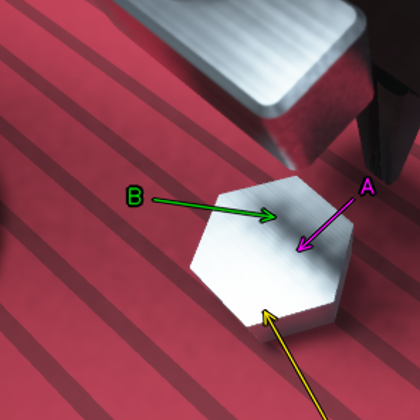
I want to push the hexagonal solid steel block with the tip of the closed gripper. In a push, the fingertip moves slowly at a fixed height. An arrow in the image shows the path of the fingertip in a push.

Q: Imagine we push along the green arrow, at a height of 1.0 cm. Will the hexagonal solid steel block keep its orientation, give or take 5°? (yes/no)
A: no
